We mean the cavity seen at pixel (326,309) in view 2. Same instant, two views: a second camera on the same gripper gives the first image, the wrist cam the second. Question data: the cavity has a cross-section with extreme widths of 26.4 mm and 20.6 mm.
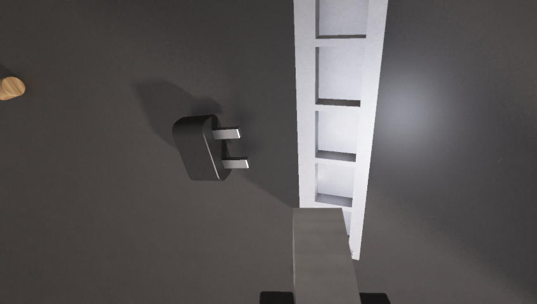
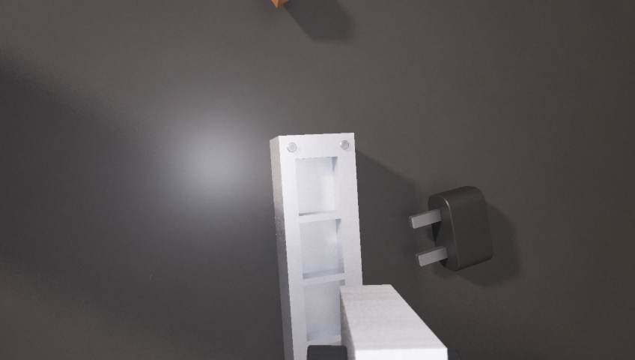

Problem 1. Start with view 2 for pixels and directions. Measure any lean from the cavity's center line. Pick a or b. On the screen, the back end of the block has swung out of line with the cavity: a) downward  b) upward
b
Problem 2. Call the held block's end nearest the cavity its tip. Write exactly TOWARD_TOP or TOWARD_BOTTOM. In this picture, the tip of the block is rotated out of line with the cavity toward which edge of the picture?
TOWARD_BOTTOM
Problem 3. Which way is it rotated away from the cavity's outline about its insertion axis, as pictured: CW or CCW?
CW
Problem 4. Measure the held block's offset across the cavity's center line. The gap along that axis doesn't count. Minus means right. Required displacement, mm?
-1 mm
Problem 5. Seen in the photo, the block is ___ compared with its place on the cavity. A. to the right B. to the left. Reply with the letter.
B
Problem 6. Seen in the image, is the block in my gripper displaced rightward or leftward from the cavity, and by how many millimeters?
Leftward, 1 mm
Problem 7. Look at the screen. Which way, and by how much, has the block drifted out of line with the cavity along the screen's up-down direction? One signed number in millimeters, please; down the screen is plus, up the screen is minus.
-15 mm
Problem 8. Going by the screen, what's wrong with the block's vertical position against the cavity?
It's high
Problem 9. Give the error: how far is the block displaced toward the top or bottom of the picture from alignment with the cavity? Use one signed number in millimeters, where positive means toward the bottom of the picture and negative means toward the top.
-15 mm
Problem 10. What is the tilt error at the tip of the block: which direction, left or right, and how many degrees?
Right, 16°
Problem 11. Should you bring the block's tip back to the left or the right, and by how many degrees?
The left, 16°
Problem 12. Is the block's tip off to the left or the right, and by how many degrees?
The right, 16°
